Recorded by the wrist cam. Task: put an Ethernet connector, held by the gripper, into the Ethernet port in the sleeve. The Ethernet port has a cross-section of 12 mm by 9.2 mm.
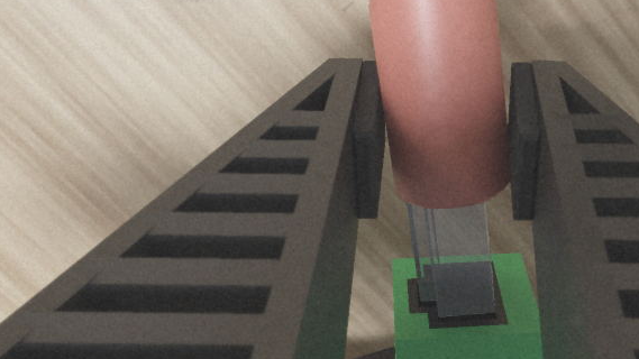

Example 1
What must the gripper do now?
Tilt the Ethernet connector's tail end 5° to the right and 3° away from the viewer, pivoting on its tip. Twist it 5° anticlockwise, as seen from its tail end. Shift the Ethernet connector 1.6 mm away from the viewer. Then slide it straight in.
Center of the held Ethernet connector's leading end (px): (466, 286)
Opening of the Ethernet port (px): (463, 292)
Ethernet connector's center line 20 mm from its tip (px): (448, 140)
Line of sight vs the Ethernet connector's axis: 55°
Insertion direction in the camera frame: [0.01, 0.94, 0.35]
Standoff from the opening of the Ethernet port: 1.9 mm
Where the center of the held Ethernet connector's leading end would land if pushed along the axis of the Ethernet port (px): (466, 300)
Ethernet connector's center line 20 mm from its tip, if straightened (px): (465, 135)
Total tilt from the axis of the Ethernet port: 6°
